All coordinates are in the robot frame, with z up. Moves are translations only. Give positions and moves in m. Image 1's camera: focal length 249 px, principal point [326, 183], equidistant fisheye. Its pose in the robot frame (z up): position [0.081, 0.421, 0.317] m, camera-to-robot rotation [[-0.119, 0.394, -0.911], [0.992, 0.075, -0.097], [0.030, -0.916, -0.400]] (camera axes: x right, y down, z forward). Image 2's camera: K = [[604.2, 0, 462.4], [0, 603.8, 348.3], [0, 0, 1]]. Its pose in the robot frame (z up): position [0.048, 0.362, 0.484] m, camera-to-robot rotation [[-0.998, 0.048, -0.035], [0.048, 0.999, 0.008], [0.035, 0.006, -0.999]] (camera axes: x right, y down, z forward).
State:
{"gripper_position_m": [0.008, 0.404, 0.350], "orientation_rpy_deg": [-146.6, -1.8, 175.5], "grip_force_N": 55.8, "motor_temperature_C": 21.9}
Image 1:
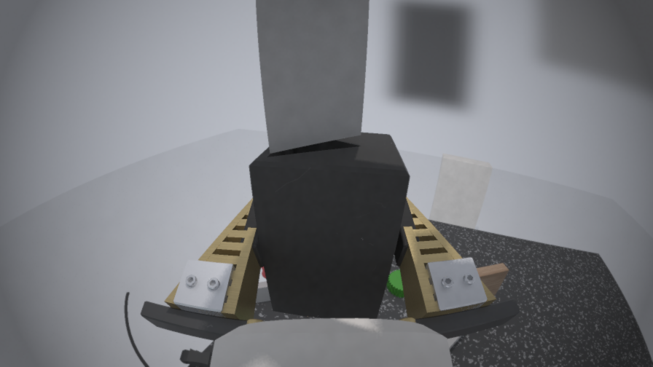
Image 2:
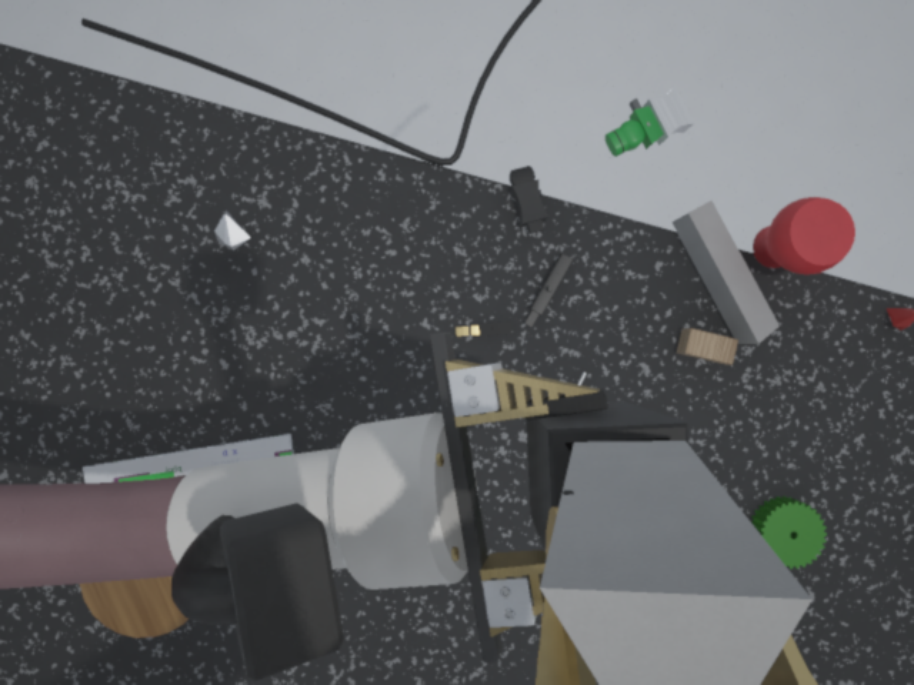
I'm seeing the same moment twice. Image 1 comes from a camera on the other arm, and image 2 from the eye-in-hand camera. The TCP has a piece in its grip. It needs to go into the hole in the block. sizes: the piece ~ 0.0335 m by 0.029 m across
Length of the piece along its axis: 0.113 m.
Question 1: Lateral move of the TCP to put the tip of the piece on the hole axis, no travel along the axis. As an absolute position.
[0.011, 0.404, 0.350]
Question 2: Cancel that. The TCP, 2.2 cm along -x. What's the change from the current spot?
[-0.022, 0.000, 0.000]
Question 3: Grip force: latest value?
55.8 N
